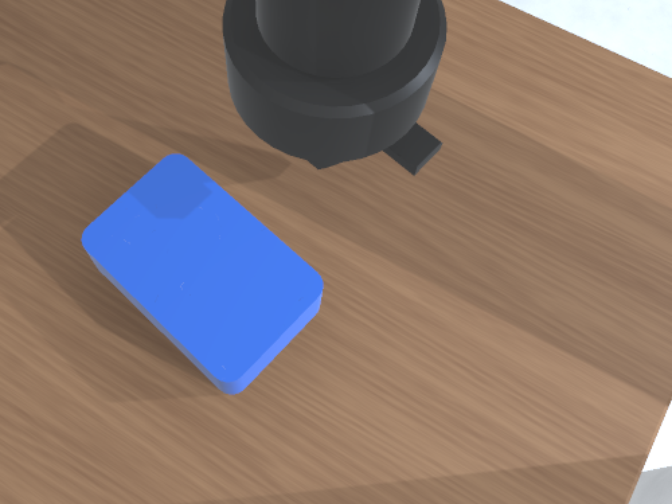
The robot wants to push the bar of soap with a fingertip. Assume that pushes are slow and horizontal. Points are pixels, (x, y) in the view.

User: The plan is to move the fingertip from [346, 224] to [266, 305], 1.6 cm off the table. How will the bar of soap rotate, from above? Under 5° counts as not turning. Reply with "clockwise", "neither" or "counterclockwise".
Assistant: clockwise
